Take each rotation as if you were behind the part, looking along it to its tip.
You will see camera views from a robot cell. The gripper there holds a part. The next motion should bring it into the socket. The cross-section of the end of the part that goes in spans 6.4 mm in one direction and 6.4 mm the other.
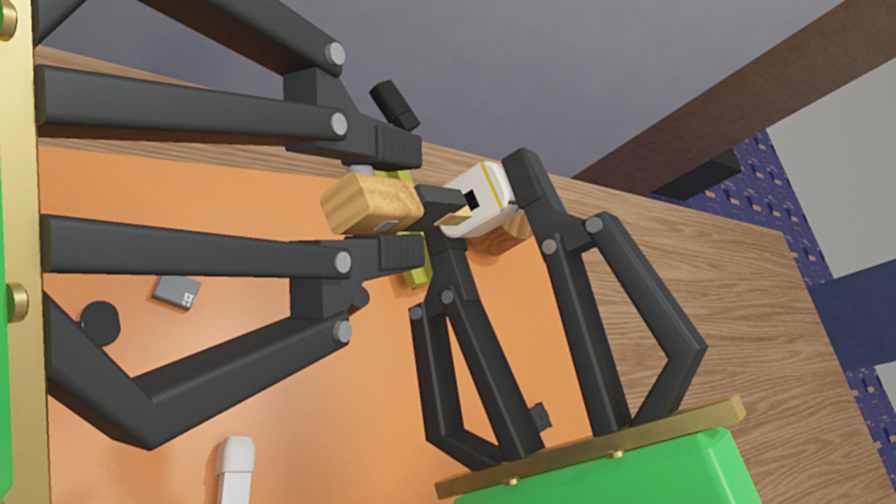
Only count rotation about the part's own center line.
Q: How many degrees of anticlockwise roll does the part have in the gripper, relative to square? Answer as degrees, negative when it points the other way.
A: 27
